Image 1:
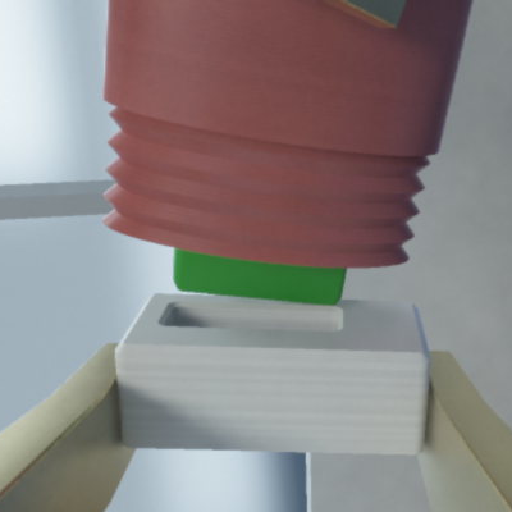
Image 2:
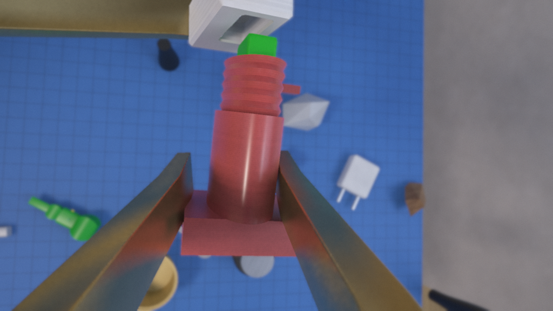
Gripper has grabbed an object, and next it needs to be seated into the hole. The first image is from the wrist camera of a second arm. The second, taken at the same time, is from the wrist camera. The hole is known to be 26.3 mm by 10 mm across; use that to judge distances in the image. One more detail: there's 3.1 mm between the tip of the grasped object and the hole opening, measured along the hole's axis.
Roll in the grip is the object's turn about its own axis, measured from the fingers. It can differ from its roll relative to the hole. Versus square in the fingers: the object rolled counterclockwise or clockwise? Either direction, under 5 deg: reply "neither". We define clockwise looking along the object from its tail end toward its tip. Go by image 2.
clockwise

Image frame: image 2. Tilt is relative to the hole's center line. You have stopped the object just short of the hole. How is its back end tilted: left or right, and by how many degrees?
Left, 6°

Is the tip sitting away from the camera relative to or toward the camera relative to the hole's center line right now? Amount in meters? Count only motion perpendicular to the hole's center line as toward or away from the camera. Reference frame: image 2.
away, 0.0017 m

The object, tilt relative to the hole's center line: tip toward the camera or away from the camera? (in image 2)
toward

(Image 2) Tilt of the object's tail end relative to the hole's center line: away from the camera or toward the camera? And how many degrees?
away, 7 deg

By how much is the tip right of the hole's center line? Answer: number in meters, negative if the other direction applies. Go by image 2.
0.0043

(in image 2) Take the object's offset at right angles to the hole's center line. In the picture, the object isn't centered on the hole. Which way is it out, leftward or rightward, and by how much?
Rightward, 4.3 mm

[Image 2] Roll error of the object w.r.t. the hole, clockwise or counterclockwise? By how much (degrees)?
counterclockwise, 11 deg
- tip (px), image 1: [256, 287]
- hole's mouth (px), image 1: [253, 315]
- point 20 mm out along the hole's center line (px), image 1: [252, 186]
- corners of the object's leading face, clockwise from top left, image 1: [175, 268], [327, 283], [337, 306], [176, 291]
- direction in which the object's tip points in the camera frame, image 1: [-0.19, 0.88, 0.43]
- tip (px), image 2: [256, 42]
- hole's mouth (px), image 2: [244, 31]
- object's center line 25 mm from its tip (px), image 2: [248, 112]
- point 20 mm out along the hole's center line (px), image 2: [243, 88]
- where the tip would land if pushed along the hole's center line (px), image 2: [256, 33]
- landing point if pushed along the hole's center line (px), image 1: [256, 305]
